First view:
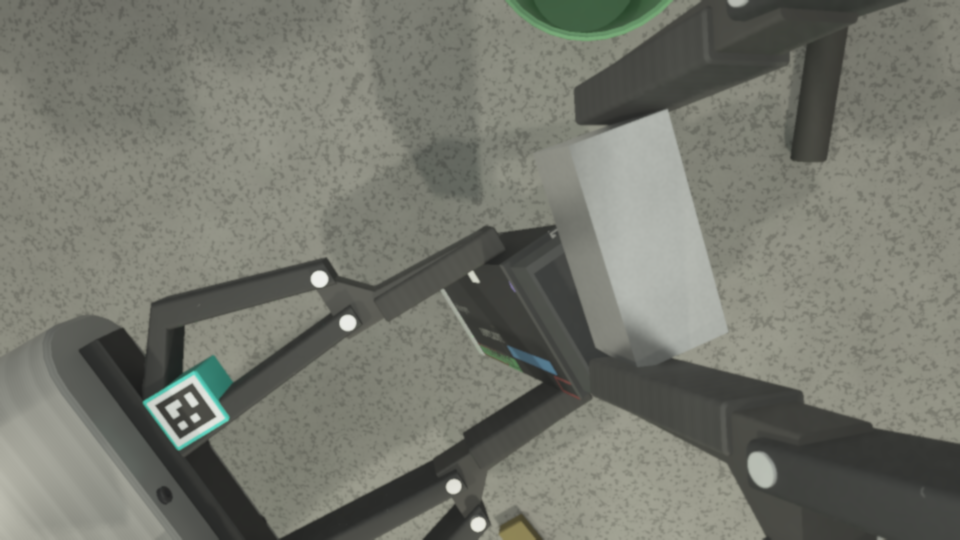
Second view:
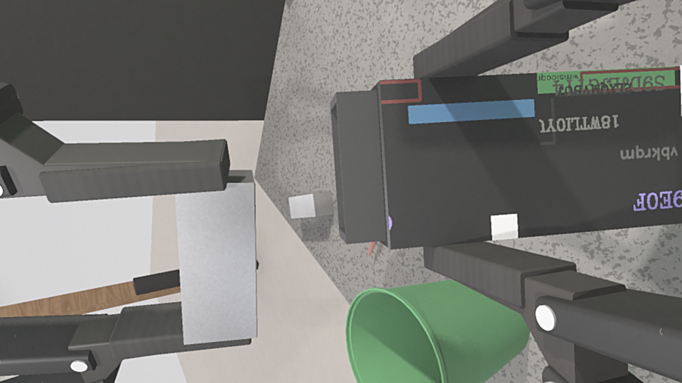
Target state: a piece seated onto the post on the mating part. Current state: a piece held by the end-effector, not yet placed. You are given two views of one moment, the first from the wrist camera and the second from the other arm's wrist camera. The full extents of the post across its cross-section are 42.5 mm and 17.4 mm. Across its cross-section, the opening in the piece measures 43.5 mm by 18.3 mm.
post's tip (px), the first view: (590, 316)
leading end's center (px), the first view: (606, 236)
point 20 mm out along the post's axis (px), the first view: (630, 323)
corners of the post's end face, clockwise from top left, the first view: (525, 267), (576, 232), (650, 362), (603, 398)
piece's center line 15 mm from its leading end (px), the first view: (639, 242)
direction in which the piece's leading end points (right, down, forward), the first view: [-0.23, -0.13, 0.97]
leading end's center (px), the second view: (255, 250)
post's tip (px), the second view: (337, 169)
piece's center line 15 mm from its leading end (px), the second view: (202, 253)
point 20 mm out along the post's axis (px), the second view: (270, 174)
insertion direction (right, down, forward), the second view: [0.99, -0.07, 0.11]
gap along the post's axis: 26 mm
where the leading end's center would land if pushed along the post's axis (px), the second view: (342, 243)
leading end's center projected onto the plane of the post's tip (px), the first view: (555, 240)
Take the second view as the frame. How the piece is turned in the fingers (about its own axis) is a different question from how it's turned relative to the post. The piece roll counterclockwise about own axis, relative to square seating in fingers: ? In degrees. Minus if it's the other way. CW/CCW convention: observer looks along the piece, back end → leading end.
18
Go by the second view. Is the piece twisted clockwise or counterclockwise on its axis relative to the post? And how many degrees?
11° clockwise
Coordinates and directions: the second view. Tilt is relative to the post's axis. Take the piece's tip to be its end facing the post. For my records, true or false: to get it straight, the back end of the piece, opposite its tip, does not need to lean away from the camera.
False
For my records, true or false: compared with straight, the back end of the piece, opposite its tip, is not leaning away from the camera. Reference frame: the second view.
True
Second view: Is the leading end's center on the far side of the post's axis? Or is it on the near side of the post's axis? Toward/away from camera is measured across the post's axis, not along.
far side
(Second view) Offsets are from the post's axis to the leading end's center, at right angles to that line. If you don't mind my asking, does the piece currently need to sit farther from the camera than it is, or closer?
closer
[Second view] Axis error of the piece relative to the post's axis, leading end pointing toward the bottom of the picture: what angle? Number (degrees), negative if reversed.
3
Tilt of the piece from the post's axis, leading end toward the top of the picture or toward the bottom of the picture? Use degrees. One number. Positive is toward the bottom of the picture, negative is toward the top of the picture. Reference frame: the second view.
3
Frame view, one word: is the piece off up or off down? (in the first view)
up
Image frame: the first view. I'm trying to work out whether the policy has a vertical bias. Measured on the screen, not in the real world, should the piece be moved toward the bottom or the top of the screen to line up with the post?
Bottom
